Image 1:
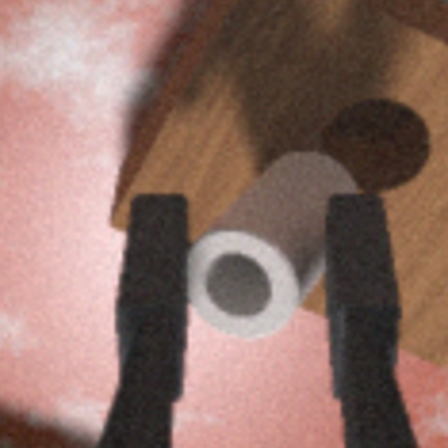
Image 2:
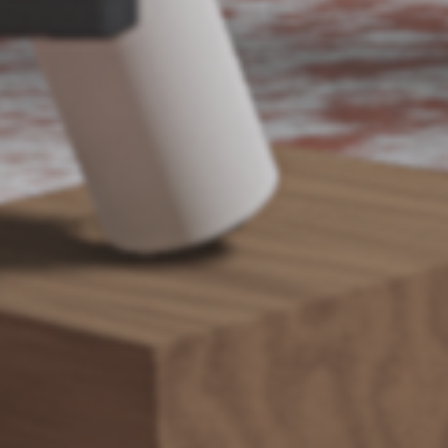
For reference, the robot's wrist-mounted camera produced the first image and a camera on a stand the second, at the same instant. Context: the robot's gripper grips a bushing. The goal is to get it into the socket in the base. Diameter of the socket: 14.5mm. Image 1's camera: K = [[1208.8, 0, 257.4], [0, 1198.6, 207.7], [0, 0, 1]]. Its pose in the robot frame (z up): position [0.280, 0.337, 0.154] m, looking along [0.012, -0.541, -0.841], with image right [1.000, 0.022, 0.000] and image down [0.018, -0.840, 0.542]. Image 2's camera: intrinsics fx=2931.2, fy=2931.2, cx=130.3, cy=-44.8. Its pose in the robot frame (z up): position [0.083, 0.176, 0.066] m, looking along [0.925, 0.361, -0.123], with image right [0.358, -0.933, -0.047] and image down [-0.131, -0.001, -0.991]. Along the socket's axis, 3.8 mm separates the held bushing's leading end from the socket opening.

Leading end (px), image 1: [309, 200]
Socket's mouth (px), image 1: [375, 147]
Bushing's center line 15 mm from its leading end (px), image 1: [273, 243]
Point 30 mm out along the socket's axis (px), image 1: [398, 280]
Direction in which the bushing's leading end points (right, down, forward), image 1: [0.33, -0.35, 0.88]
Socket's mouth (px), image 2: [154, 222]
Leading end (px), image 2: [189, 200]
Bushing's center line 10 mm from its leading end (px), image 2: [147, 87]
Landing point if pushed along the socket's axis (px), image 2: [191, 250]
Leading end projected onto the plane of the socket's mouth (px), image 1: [308, 185]
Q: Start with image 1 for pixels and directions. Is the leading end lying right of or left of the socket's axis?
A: Left
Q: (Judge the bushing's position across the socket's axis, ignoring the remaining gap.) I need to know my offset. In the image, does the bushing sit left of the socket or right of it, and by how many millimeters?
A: Left of it, 9.5 mm
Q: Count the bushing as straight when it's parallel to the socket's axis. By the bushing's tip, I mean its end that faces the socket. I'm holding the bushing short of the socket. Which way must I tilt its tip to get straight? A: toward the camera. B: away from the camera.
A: A
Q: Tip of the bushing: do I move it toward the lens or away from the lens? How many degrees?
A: Toward the lens, 13°
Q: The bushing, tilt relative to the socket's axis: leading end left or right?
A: Right
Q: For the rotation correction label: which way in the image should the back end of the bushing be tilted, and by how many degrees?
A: Right, 18°
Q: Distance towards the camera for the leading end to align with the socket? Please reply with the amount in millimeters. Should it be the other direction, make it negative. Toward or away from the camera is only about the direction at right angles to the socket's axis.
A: 4.8
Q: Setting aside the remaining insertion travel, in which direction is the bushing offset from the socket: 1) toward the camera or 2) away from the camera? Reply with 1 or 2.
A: 2
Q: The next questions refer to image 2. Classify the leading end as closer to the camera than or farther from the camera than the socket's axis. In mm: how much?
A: 10.3 mm closer
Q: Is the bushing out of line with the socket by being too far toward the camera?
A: Yes
